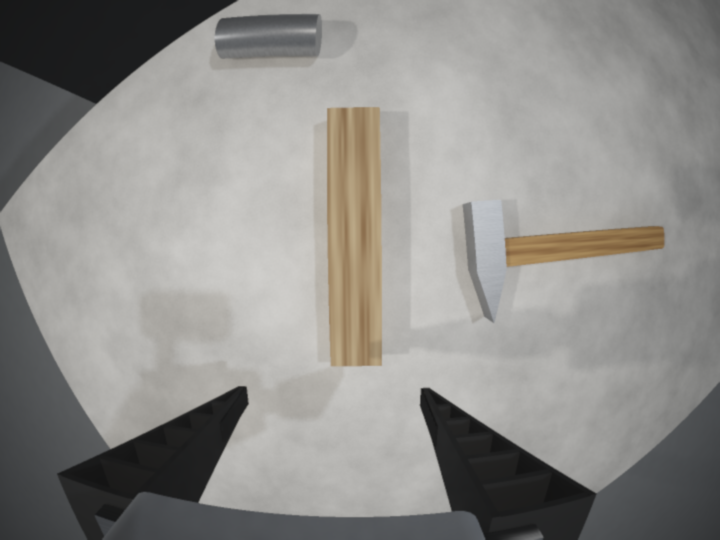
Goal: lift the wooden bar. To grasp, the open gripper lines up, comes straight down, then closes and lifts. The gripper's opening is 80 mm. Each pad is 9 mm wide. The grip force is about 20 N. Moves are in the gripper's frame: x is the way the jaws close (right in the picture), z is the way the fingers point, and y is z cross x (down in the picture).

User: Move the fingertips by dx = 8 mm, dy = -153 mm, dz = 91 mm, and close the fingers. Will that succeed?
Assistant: Yes
